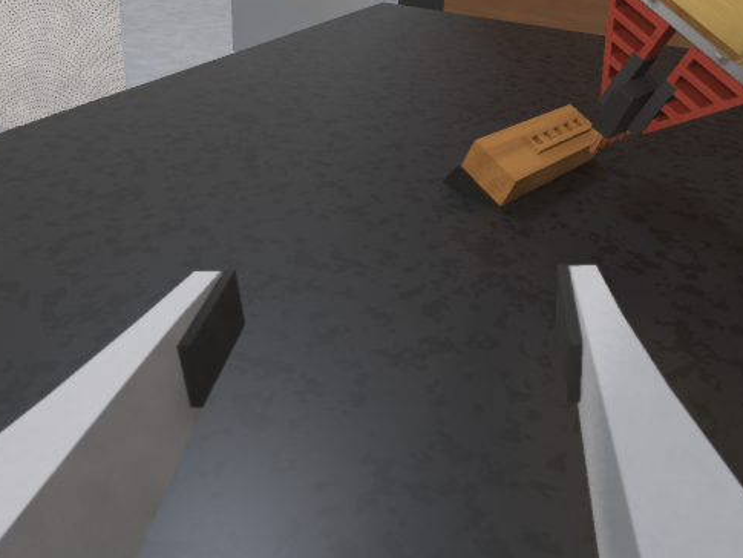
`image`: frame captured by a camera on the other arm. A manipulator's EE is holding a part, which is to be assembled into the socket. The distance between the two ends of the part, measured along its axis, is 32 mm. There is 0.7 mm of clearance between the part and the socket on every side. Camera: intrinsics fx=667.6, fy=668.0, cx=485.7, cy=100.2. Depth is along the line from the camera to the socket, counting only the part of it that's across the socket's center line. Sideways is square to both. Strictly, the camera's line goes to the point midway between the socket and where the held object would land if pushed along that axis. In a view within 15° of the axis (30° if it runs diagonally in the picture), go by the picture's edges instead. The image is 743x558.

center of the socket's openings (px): (559, 130)
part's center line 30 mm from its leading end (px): (644, 87)
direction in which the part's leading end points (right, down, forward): [-0.37, 0.78, 0.51]
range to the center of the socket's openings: 29.1 cm
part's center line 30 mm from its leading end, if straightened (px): (646, 89)
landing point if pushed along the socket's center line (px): (604, 149)
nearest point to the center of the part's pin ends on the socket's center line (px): (564, 122)
